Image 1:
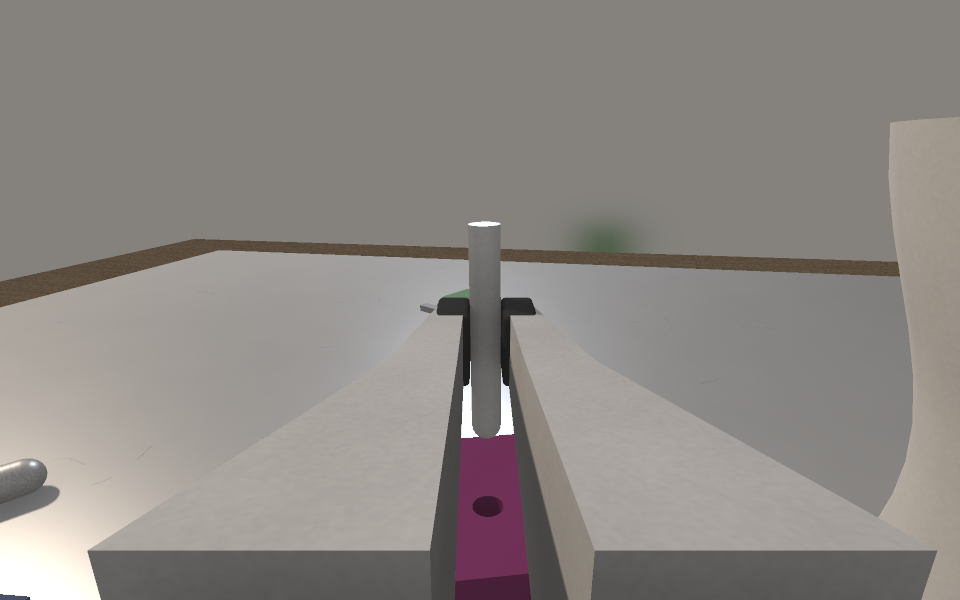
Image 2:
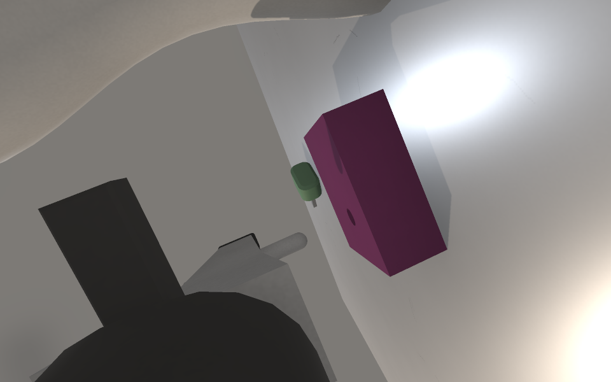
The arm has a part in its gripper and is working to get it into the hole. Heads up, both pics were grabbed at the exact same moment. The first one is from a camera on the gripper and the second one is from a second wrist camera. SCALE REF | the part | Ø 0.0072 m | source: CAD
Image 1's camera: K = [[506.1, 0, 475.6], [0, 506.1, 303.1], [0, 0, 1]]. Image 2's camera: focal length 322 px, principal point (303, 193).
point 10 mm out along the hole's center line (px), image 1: (487, 473)
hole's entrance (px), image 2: (351, 217)
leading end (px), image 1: (486, 436)
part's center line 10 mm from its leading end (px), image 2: (284, 247)
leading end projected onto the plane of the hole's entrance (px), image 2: (351, 217)
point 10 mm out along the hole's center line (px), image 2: (330, 226)
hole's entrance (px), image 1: (487, 506)
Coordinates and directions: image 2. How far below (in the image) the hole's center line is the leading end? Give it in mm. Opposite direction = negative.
0.2
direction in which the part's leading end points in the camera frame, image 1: [0.02, 0.96, 0.29]
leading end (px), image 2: (306, 237)
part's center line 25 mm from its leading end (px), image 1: (485, 343)
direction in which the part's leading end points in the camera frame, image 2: [0.91, -0.40, 0.10]
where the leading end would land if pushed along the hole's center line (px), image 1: (487, 506)
